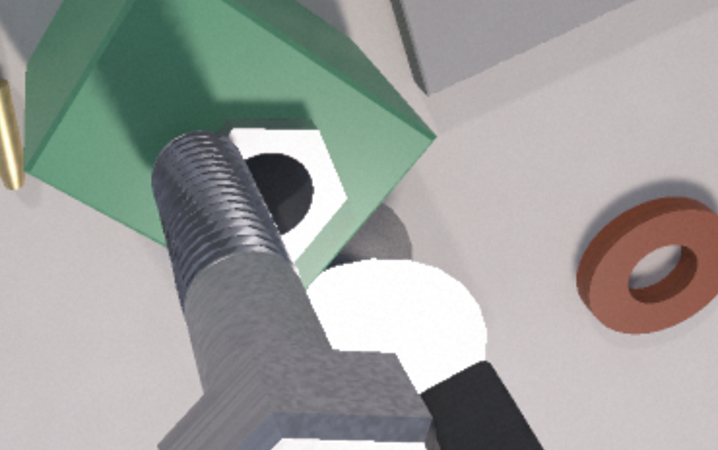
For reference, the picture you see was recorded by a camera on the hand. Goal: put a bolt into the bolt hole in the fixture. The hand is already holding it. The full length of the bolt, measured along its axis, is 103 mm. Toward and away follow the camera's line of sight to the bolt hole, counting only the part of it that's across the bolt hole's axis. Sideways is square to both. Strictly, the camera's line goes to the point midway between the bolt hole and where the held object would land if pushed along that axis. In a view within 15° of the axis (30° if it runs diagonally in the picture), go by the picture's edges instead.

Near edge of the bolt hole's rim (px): [250, 156]
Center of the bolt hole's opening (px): [265, 197]
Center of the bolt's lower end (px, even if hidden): [197, 174]
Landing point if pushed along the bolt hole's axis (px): [196, 171]

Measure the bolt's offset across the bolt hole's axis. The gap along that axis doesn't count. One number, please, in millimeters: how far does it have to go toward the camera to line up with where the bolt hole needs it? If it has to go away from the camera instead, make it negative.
-11.9 mm

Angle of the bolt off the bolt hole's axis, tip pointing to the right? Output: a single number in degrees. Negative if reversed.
-0.7
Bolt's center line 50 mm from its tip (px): [241, 298]
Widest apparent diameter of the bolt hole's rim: 100 px
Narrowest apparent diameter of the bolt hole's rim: 85 px
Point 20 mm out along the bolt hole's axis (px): [286, 243]
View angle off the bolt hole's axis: 29.2°
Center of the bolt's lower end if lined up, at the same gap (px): [266, 200]

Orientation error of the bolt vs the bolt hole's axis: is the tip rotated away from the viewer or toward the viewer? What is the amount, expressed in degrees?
Away, 1.4°

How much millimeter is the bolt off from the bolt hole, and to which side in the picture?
11.2 mm to the left
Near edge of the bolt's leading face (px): [182, 135]
